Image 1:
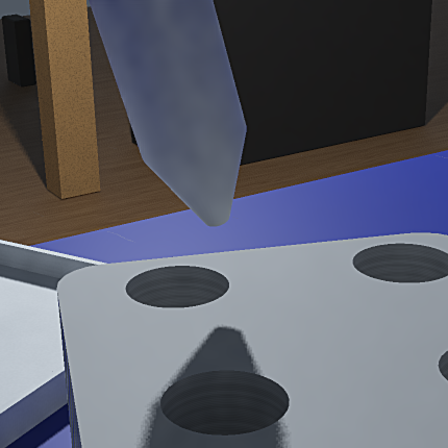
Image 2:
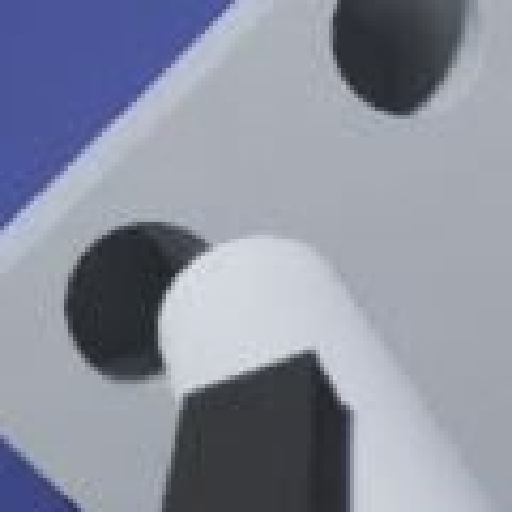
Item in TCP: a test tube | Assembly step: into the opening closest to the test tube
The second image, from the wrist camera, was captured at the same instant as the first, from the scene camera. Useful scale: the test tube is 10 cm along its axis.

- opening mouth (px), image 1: (177, 286)
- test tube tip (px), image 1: (217, 218)
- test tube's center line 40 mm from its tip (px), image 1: (164, 44)
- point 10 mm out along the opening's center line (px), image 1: (175, 242)
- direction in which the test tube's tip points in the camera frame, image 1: [0.28, 0.75, 0.59]
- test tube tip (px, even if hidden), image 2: (230, 268)
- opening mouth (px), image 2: (151, 306)
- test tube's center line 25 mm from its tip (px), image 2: (268, 348)
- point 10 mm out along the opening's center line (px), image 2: (165, 311)
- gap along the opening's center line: 14.7 mm
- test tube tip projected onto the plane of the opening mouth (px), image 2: (206, 265)
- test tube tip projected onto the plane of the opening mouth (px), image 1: (218, 284)

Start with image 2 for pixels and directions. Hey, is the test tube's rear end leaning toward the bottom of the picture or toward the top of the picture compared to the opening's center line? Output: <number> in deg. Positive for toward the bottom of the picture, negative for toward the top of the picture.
18

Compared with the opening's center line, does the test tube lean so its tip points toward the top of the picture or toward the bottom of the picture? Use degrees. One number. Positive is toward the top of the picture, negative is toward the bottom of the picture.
18

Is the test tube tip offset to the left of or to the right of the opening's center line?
right

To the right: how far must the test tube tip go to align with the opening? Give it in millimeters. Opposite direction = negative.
-6.9

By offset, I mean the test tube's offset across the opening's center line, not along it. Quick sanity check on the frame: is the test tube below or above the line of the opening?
Above

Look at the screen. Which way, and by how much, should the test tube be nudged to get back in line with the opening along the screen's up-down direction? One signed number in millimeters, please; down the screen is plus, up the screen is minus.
+5.5 mm

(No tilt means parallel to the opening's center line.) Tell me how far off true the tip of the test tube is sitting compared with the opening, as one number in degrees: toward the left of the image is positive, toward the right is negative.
-3°

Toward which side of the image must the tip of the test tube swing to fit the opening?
Left
